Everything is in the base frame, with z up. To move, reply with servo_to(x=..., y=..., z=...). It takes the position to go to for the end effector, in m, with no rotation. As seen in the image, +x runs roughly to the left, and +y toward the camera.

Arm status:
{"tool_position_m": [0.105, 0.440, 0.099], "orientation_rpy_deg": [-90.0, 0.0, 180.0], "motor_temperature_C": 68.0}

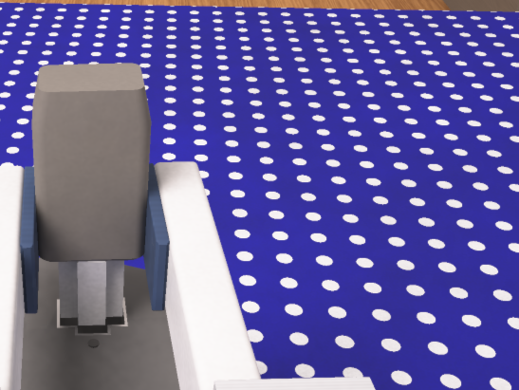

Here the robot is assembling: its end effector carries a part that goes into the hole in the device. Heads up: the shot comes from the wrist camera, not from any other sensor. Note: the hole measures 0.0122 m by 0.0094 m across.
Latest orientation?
[-90.0, 0.0, 180.0]
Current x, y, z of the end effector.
[0.105, 0.440, 0.099]
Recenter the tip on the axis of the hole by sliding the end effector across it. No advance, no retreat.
servo_to(x=0.105, y=0.440, z=0.099)
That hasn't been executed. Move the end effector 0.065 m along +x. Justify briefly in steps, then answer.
Now at [0.105, 0.440, 0.099]
Move by [0.065, 0.000, 0.000]
x: 0.105 + 0.065 = 0.170
y: 0.440 + 0.000 = 0.440
z: 0.099 + 0.000 = 0.099
Answer: servo_to(x=0.170, y=0.440, z=0.099)
